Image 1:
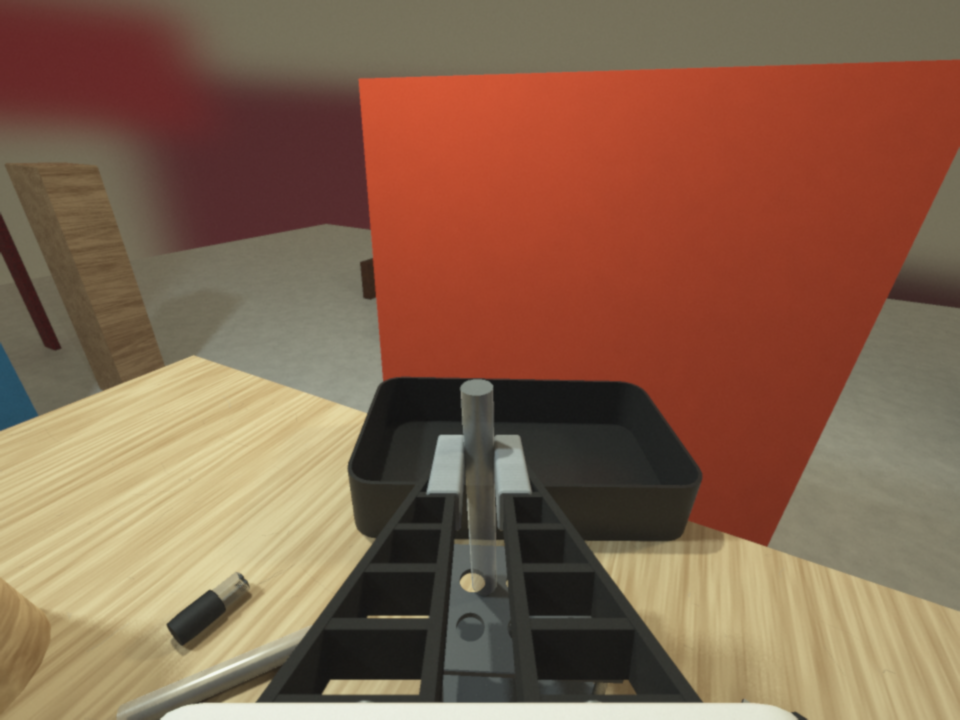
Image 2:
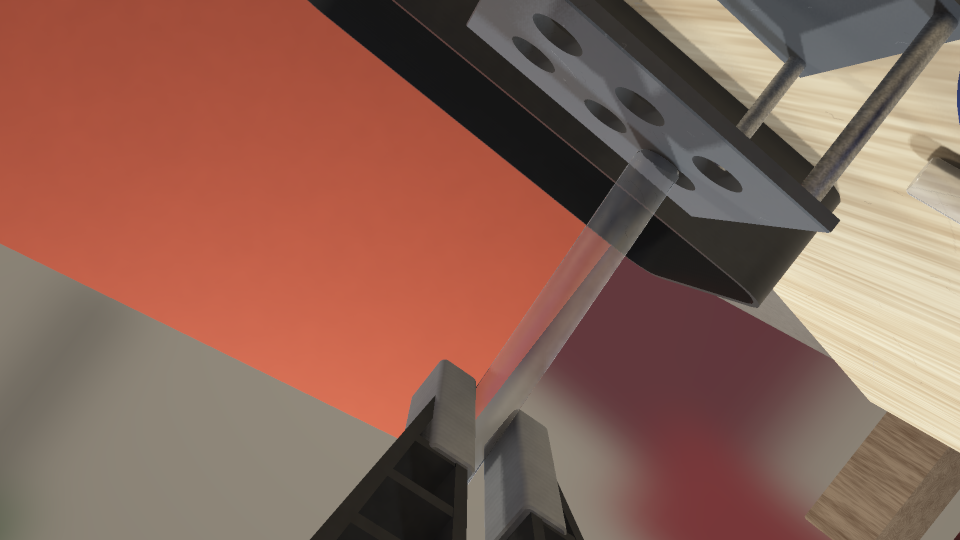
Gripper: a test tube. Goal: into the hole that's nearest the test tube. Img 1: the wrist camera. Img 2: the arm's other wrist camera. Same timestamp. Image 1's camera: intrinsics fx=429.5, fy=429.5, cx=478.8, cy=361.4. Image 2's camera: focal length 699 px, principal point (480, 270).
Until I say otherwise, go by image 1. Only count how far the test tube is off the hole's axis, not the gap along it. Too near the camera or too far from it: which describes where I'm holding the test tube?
Too near the camera.
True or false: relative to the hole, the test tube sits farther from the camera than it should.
False
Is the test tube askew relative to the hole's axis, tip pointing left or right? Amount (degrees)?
4° right
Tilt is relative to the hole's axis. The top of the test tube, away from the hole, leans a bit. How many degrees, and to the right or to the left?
4° to the left
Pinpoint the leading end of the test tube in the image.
(484, 585)
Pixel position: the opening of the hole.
(472, 580)
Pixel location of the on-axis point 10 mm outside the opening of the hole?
(473, 566)
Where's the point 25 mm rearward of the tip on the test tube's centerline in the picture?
(482, 548)
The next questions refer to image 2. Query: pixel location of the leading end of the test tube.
(659, 161)
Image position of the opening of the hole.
(673, 174)
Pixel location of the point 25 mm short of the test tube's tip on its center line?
(600, 248)
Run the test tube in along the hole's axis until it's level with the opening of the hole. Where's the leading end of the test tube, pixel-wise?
(660, 160)
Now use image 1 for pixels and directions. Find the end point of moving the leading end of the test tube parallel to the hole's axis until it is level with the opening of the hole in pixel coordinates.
(484, 585)
